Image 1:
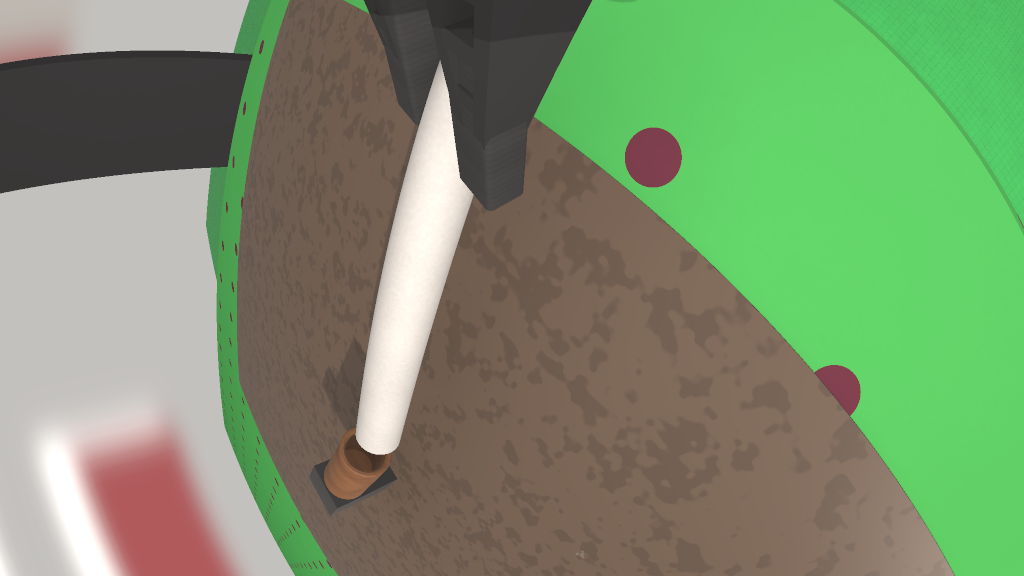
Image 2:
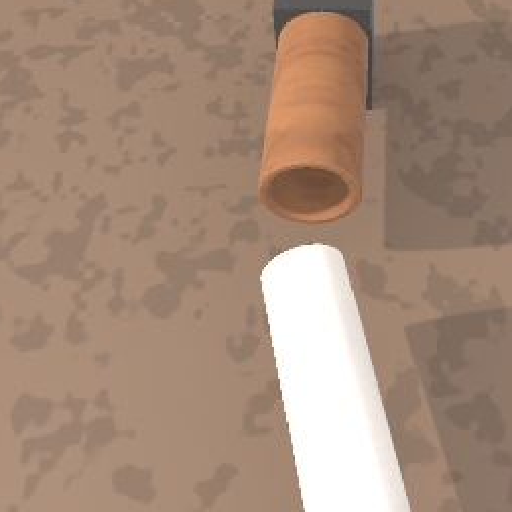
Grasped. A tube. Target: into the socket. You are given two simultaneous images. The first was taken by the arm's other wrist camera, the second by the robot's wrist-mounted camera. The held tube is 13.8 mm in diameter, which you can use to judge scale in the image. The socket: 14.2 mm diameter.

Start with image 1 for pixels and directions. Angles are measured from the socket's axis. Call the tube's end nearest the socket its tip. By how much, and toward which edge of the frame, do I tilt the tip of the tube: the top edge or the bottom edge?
12° toward the top edge
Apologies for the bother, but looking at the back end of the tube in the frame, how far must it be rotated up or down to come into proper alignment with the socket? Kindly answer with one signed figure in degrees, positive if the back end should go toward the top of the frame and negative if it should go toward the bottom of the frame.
-12°
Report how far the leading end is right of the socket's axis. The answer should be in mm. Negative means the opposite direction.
0.1
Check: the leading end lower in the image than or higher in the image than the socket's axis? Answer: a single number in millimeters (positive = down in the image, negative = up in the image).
-0.1
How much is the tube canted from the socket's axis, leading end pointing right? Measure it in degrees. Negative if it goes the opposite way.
11
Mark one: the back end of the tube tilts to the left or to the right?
left
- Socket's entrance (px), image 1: (366, 450)
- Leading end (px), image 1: (377, 435)
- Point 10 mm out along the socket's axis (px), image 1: (373, 440)
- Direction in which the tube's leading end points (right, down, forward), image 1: [-0.34, 0.82, 0.47]
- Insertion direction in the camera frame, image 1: [-0.52, 0.63, 0.57]
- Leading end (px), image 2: (303, 270)
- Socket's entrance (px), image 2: (309, 195)
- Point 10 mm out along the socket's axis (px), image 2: (305, 245)
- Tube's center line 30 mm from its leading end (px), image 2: (345, 456)
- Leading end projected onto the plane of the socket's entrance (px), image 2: (310, 195)
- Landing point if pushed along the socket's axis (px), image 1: (366, 450)
